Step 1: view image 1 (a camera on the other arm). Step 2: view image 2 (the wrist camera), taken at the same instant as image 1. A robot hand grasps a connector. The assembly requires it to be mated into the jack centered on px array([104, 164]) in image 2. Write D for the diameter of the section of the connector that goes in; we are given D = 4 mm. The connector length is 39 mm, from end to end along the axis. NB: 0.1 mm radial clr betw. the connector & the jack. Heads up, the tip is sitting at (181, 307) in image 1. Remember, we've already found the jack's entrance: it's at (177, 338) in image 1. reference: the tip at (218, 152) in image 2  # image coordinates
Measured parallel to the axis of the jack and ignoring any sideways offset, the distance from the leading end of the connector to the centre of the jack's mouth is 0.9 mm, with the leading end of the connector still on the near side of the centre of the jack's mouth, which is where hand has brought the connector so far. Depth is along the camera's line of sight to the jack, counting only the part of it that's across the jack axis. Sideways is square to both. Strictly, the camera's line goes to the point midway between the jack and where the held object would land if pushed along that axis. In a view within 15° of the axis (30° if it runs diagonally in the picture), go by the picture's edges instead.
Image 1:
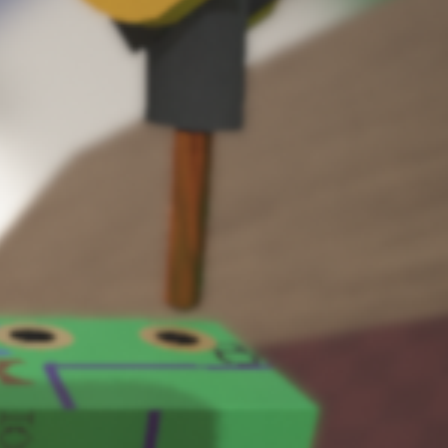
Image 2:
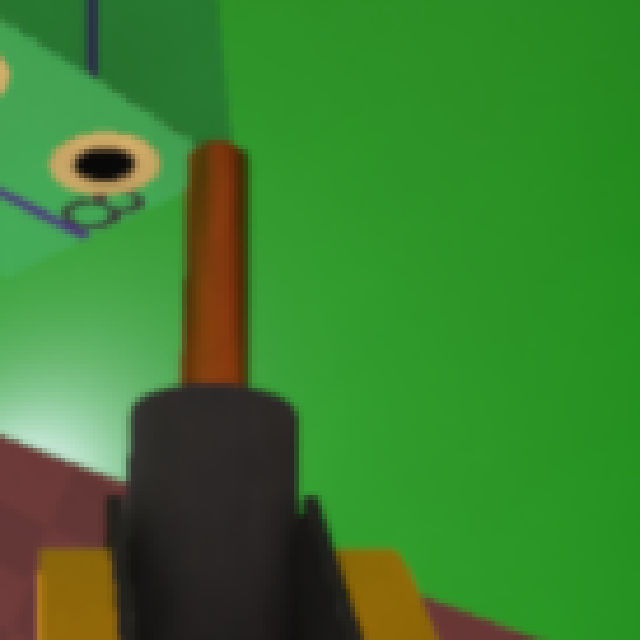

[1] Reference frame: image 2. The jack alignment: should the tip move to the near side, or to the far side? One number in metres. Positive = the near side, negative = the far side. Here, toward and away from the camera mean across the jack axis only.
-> -0.0022
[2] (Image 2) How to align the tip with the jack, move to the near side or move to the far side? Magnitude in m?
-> far side, 0.0022 m
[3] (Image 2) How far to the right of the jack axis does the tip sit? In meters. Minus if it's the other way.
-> 0.0073
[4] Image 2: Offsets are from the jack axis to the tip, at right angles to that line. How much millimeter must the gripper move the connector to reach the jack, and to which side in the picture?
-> 7.3 mm to the left
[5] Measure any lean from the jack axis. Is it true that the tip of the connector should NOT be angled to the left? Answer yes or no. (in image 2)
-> no
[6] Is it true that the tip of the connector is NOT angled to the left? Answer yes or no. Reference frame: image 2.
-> yes
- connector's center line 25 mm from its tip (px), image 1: (195, 50)
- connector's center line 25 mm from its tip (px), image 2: (210, 535)
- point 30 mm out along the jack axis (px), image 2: (113, 620)
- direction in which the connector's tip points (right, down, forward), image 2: [0.07, -0.93, 0.36]
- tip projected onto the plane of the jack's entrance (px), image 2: (217, 140)
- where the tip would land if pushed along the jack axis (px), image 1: (180, 316)
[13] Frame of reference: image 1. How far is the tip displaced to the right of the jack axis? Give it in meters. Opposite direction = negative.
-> 0.0000
